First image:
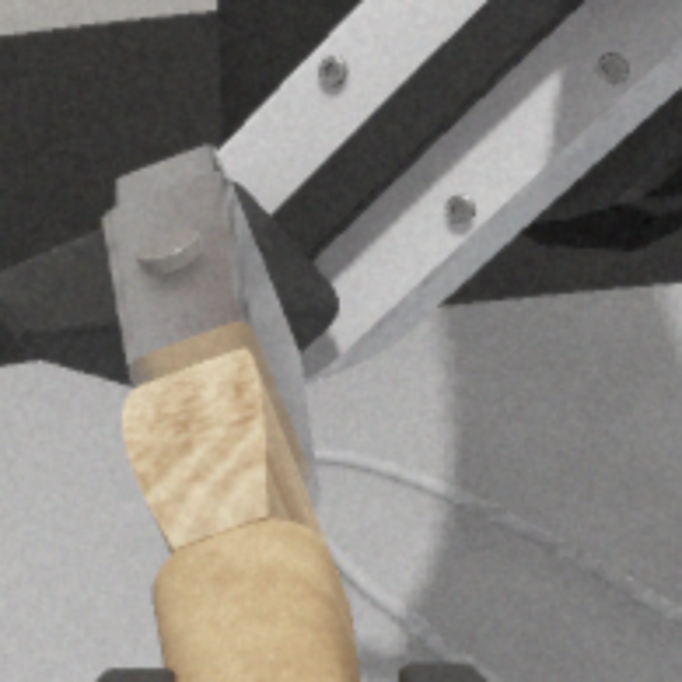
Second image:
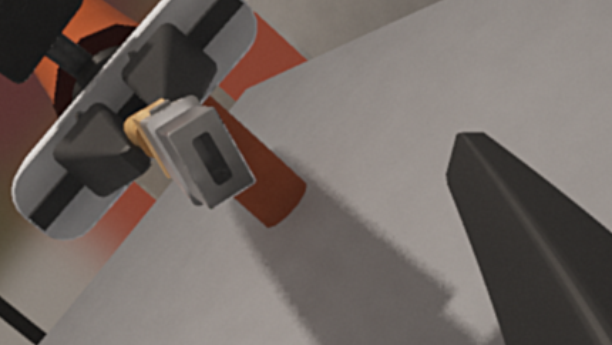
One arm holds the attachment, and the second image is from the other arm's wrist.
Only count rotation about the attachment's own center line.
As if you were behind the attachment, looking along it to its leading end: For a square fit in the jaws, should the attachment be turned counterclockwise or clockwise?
clockwise

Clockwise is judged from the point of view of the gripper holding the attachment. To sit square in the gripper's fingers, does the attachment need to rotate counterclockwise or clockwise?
clockwise
